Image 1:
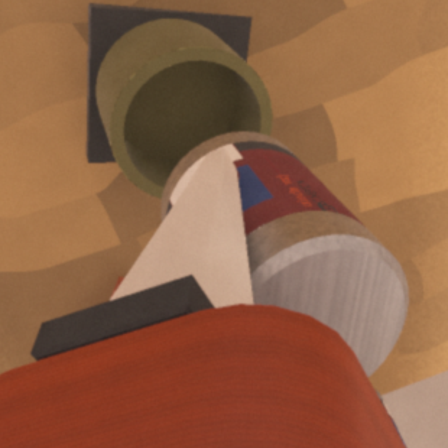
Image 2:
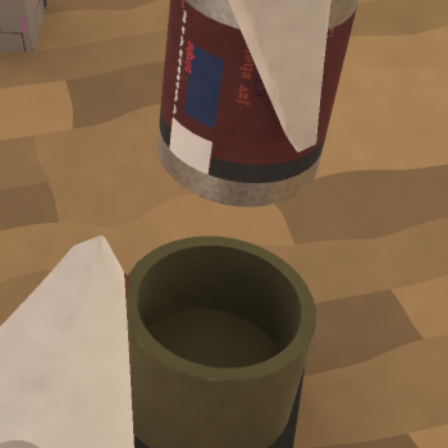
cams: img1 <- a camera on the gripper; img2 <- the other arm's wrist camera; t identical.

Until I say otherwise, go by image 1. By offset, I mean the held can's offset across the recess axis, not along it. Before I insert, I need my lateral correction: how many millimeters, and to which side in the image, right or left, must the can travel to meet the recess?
2.1 mm, right
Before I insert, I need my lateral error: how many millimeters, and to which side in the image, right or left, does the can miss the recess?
2.1 mm, left
